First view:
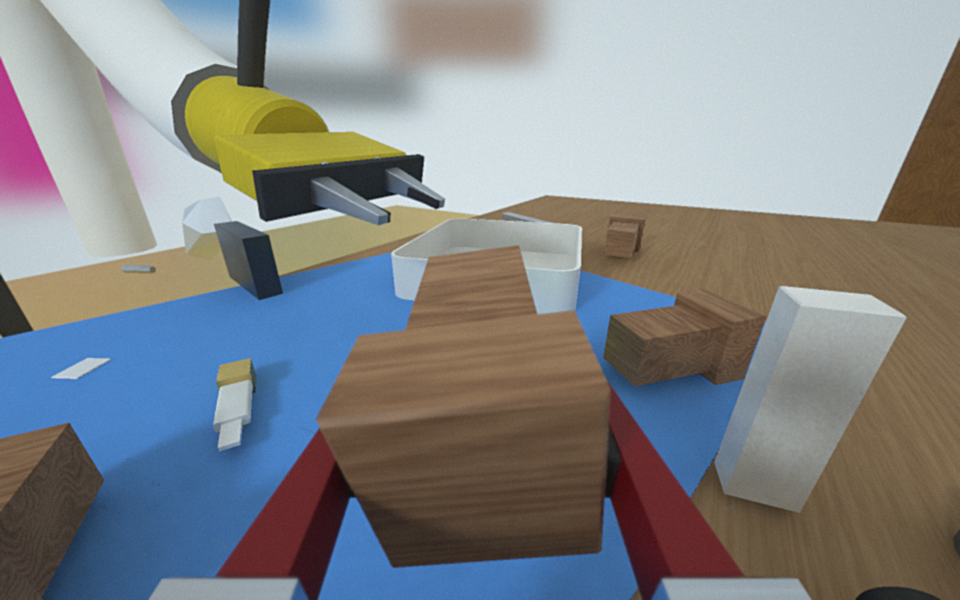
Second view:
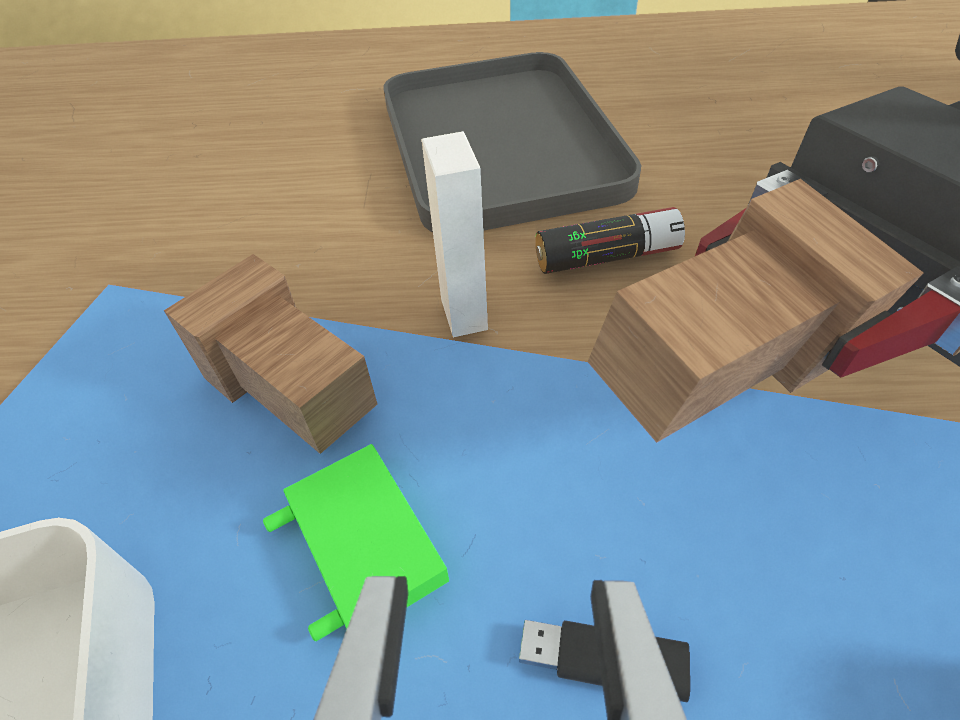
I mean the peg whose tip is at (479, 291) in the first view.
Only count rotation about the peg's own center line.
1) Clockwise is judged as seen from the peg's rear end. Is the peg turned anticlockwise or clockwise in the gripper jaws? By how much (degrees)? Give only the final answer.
Anticlockwise, 8°
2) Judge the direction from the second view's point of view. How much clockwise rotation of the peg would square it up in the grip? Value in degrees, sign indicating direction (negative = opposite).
-8
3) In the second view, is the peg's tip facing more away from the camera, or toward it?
Toward
